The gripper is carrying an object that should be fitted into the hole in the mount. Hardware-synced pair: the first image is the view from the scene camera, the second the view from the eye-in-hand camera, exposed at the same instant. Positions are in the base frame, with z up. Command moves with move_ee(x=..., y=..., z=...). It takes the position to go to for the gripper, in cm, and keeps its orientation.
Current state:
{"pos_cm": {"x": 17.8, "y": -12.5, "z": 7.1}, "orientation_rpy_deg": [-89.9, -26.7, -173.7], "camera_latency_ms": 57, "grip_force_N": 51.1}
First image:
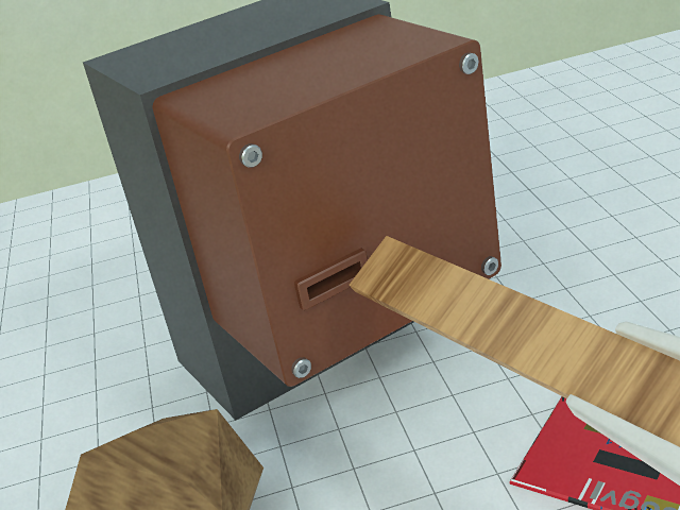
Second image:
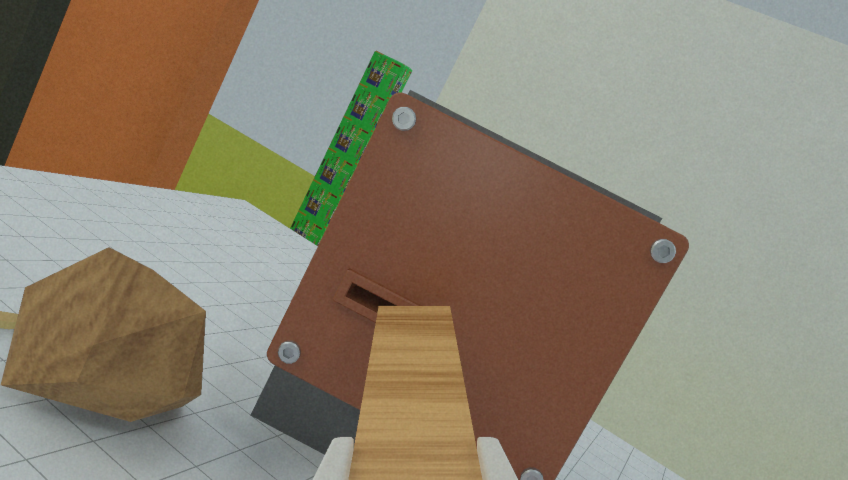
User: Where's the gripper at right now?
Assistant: {"x": 17.8, "y": -12.5, "z": 7.1}
